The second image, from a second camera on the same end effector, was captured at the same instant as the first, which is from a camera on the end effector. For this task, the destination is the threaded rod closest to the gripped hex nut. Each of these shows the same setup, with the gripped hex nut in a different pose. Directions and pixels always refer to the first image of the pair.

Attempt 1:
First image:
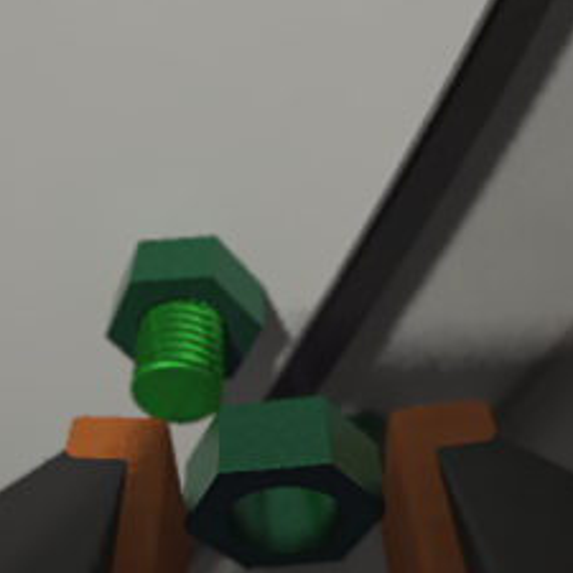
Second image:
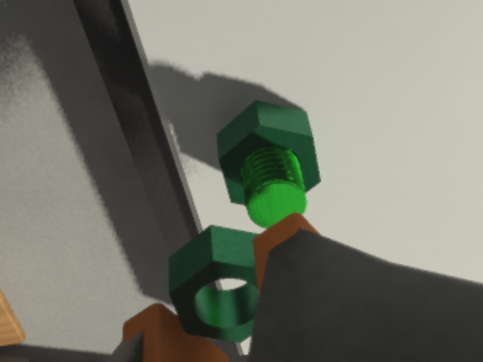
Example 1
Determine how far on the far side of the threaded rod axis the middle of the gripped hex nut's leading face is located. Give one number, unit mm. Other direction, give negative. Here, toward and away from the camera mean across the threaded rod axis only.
+0.1
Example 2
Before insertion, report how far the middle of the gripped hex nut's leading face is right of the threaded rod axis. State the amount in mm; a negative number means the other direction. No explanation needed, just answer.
+8.4
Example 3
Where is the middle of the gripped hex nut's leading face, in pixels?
[280, 453]

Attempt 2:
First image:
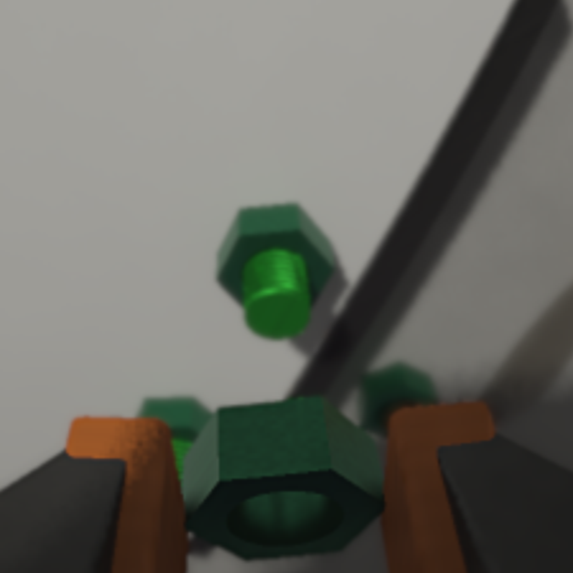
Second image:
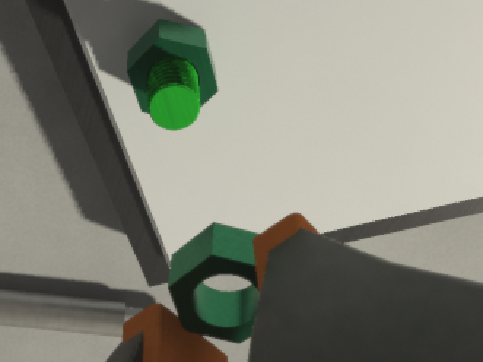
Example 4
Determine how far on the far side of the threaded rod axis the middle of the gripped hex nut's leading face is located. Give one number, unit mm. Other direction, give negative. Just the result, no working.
-9.0
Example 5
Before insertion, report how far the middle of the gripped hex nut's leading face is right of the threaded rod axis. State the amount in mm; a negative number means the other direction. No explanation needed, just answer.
-0.4
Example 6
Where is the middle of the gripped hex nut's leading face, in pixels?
[278, 447]
